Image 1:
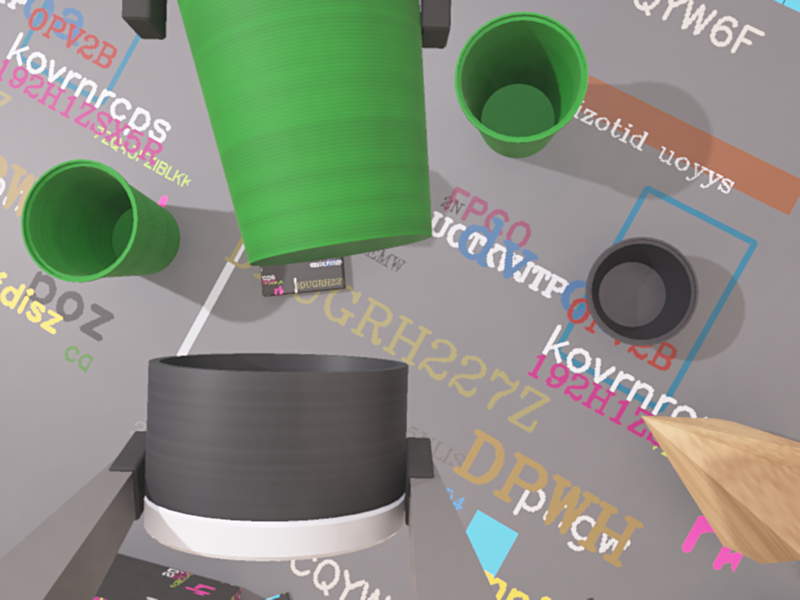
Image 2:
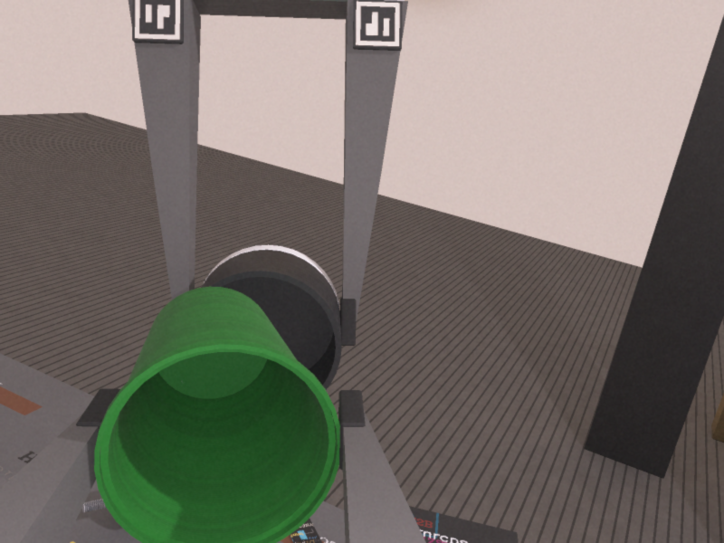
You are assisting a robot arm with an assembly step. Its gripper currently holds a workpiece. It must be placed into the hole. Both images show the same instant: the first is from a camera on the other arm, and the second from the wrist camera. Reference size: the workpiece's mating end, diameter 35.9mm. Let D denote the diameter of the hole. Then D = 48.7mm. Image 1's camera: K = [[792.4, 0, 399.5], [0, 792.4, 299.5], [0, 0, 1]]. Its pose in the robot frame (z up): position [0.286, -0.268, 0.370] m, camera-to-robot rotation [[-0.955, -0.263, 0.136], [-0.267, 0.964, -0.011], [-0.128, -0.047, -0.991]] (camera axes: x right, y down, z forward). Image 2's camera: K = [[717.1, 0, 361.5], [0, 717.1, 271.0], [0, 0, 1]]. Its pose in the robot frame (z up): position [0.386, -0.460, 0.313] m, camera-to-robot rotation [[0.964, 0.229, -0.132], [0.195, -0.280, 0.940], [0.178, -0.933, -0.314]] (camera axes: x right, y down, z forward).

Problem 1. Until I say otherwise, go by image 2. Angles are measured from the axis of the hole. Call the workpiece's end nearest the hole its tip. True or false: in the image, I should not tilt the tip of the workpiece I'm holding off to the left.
True
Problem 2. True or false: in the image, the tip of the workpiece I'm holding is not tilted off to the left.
False
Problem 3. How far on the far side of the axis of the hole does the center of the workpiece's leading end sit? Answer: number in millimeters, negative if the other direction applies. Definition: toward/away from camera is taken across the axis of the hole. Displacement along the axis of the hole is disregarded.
-6.3
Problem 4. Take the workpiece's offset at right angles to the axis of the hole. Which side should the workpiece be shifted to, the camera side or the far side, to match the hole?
The far side, 6.3 mm.
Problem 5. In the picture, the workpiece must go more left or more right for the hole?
More right
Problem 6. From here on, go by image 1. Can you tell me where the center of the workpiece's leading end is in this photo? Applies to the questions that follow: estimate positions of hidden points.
(341, 250)
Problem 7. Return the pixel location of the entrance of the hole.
(281, 361)
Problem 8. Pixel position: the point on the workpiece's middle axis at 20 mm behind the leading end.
(325, 149)
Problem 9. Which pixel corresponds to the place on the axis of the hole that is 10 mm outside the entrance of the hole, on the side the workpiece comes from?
(282, 313)
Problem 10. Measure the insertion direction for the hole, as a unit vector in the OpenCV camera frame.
[-0.03, 1.00, -0.01]
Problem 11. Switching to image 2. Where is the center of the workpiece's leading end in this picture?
(211, 344)
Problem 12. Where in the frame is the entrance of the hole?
(261, 347)
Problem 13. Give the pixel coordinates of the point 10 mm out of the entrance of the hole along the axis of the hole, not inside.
(258, 359)
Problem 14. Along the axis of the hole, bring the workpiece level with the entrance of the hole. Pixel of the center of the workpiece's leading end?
(222, 317)
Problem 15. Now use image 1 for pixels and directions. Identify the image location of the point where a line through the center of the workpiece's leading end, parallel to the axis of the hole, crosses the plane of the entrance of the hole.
(338, 367)
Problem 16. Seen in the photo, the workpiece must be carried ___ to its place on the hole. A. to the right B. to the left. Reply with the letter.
B
